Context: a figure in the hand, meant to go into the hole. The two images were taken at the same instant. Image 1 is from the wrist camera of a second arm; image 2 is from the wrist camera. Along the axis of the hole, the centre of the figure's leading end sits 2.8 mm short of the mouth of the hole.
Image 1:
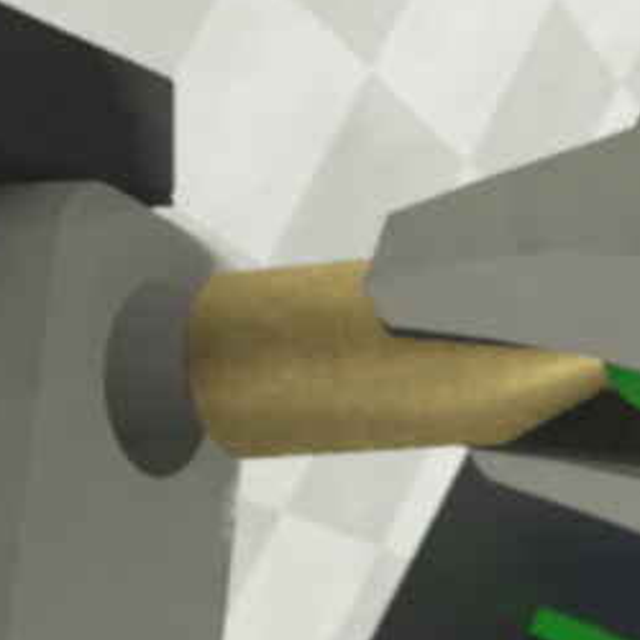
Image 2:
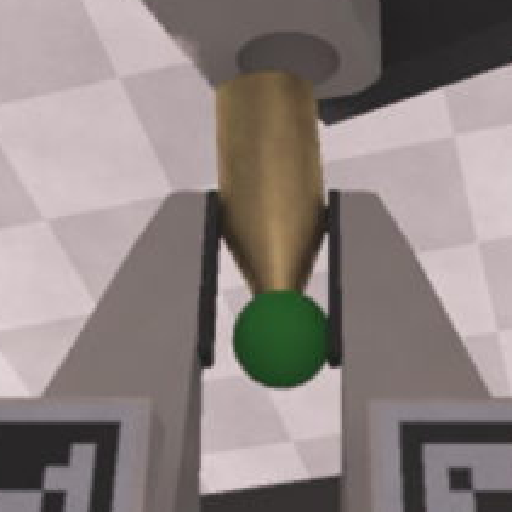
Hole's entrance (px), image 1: [162, 379]
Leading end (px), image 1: [234, 366]
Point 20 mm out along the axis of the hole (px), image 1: [454, 382]
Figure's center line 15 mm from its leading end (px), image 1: [441, 350]
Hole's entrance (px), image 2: [288, 62]
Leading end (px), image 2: [264, 94]
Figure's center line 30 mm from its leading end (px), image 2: [281, 325]
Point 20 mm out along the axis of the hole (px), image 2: [286, 208]
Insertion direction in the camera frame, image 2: [0.00, -0.91, 0.42]
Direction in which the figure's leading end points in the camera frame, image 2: [-0.08, -0.92, 0.38]
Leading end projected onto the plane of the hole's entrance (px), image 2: [265, 74]
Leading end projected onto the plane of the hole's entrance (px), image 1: [195, 366]
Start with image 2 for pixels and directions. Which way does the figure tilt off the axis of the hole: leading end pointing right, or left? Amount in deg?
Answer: Left, 4.8 degrees
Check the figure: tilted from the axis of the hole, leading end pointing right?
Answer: No
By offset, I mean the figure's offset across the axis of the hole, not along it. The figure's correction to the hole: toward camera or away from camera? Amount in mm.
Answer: Toward camera, 3 mm.
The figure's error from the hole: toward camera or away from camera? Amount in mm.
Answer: Away from camera, 3 mm.
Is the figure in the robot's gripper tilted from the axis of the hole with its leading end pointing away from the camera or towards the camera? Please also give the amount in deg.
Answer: Towards, 2.2 degrees
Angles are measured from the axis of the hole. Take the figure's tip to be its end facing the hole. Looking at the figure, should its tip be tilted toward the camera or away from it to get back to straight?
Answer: away
